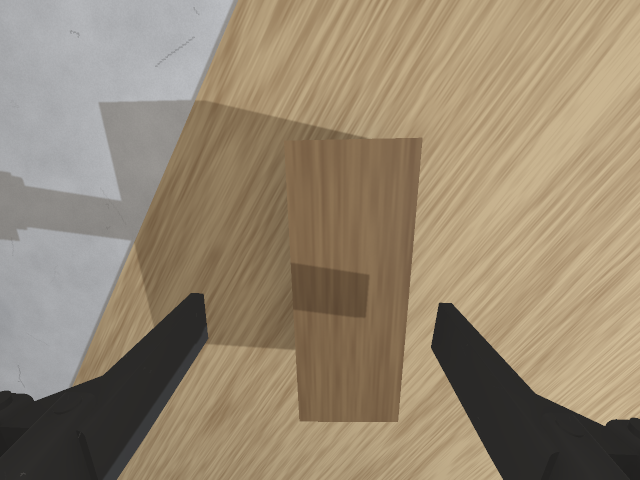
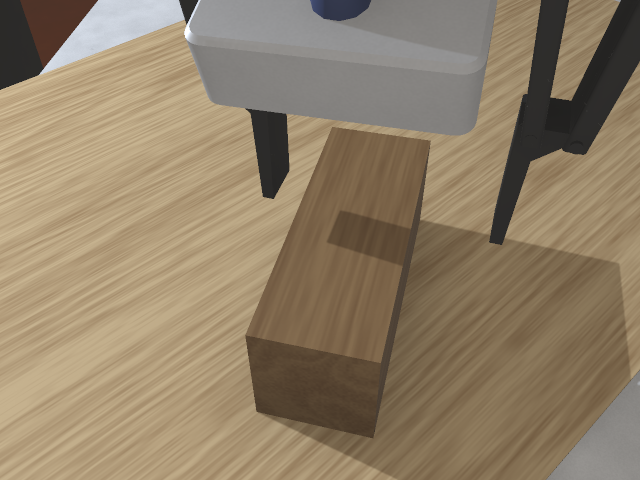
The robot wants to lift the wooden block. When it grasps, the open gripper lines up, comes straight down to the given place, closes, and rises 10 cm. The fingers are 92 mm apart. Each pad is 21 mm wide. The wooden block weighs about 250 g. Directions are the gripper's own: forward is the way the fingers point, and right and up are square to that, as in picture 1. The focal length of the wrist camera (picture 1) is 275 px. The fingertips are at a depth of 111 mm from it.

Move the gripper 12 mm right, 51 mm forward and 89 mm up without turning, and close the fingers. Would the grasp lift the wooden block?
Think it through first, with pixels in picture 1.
Open fingertips: [256, 98] and [447, 104]
Their height above the table: 21 mm
Way in: clear.
Between the pads: nothing. They close 7 mm to the side of it.
Answer: No

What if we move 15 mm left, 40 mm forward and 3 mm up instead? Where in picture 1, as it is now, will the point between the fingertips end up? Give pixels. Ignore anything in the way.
[293, 272]

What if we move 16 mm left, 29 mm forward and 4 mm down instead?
[288, 293]

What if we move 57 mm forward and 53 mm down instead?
[319, 340]

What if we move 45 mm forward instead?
[321, 274]
